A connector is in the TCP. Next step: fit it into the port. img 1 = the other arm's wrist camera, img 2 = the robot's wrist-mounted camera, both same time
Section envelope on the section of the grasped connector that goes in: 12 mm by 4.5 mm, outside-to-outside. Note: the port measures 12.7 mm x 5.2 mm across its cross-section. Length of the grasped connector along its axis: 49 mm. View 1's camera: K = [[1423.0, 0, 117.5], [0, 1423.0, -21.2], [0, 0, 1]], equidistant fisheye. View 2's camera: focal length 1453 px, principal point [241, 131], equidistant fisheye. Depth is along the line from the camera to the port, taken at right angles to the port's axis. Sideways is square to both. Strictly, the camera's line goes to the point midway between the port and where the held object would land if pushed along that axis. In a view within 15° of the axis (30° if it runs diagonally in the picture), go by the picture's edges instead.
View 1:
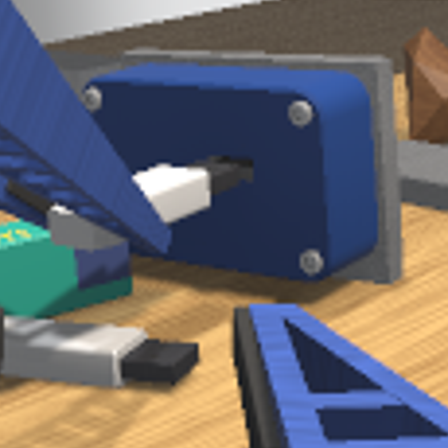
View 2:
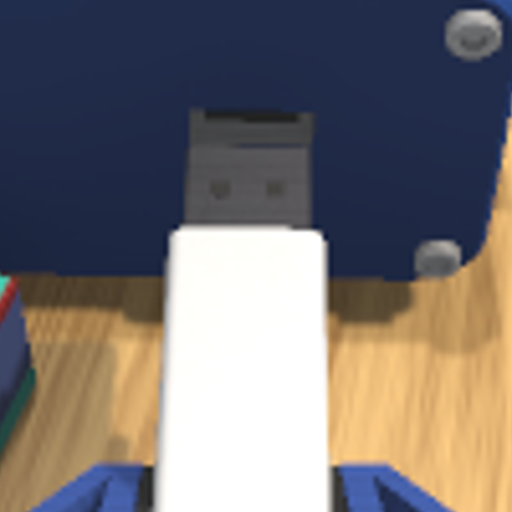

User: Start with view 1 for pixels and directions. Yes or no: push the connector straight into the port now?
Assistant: Yes. It's lined up and straight, so push it straight in.
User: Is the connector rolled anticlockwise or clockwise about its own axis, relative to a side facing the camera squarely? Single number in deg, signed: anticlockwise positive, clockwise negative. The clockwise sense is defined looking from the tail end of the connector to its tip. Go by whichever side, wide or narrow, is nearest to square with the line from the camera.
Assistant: -21
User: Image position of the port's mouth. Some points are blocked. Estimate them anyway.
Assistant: [231, 167]
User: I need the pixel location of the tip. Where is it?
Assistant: [218, 172]
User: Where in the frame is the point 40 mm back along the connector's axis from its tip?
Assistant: [99, 219]
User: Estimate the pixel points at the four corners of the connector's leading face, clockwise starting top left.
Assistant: [197, 161], [239, 165], [240, 184], [199, 180]
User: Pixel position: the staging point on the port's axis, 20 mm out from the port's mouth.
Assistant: [175, 189]
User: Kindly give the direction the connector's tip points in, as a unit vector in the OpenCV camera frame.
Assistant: [0.66, -0.14, 0.74]
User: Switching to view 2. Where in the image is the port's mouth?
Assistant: [251, 128]
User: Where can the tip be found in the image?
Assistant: [248, 161]
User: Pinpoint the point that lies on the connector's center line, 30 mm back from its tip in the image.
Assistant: [243, 417]
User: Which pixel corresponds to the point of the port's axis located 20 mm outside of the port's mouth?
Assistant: [248, 285]
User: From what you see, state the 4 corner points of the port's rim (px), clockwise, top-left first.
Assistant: [187, 110], [314, 111], [312, 147], [189, 145]
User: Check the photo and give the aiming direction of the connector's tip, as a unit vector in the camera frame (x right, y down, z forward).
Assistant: [0.02, -0.72, 0.69]
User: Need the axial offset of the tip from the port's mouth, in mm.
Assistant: 4.3 mm
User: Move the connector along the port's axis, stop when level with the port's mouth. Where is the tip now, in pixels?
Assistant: [248, 129]
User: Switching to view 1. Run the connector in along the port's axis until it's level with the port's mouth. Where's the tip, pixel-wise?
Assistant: [230, 168]
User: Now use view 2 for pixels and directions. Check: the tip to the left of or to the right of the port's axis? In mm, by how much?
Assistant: Left, 0.2 mm
